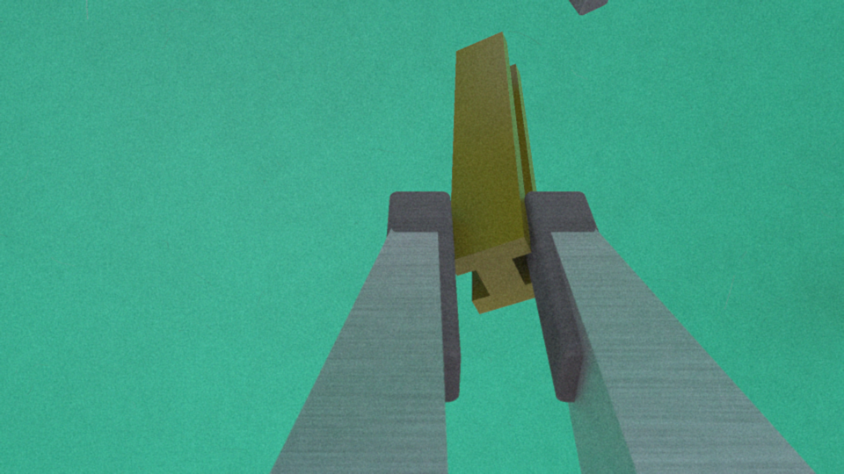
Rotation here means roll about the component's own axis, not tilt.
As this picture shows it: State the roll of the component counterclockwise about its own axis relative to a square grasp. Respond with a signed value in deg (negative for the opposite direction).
26
